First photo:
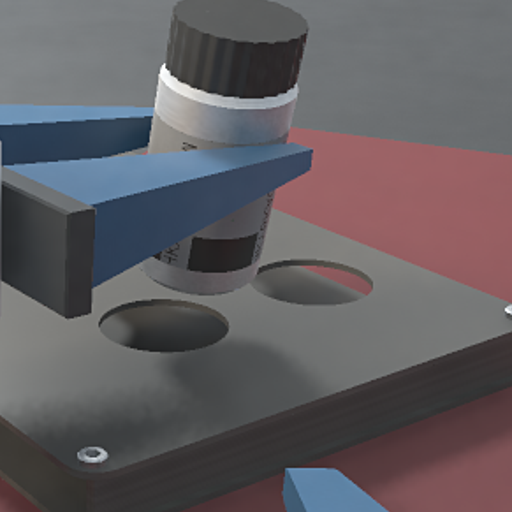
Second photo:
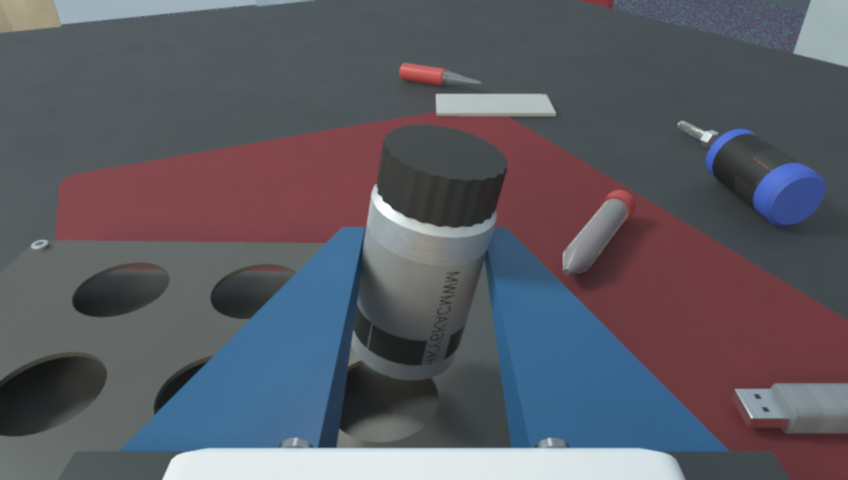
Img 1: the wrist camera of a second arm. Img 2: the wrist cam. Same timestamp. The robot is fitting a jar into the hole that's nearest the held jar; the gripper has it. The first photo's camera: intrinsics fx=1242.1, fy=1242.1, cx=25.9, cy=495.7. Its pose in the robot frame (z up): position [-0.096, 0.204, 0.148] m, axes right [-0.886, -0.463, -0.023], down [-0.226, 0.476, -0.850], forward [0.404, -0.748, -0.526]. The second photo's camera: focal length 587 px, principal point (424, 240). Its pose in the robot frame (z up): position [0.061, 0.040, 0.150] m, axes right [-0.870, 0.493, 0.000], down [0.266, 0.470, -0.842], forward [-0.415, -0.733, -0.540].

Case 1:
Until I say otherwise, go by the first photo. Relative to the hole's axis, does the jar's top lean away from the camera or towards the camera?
Towards
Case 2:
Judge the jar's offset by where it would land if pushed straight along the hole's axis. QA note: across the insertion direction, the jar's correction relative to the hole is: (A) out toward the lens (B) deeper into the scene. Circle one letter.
B
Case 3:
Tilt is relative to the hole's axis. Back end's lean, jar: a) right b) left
a
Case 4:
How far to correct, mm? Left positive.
6.9 mm
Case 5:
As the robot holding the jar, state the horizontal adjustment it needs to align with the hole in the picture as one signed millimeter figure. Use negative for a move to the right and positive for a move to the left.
+6.9 mm
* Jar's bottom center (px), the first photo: (193, 266)
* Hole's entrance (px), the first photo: (163, 324)
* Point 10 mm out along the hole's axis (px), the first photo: (165, 288)
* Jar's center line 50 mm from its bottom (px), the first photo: (231, 68)
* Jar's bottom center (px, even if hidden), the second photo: (403, 344)
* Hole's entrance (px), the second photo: (382, 395)
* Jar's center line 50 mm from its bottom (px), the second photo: (436, 192)
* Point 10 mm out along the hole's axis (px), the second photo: (381, 371)
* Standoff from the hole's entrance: 16.8 mm
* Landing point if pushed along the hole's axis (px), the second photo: (404, 386)
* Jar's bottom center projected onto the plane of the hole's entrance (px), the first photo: (190, 329)
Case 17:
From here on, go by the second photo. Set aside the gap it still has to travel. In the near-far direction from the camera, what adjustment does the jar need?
Move it nearer the camera.
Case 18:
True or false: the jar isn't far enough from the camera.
False
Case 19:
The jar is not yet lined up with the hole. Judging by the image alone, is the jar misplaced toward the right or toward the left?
Toward the right
